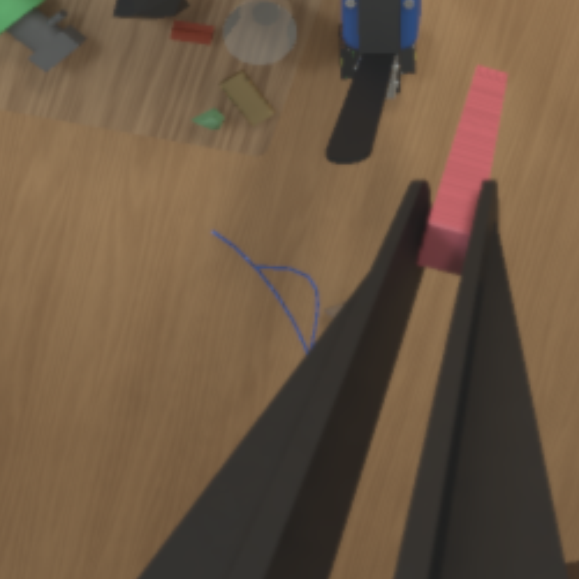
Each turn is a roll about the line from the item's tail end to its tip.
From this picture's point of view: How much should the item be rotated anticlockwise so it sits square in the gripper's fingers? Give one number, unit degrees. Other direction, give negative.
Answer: 18
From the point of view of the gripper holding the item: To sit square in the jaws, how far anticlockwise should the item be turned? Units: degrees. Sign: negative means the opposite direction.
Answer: 18
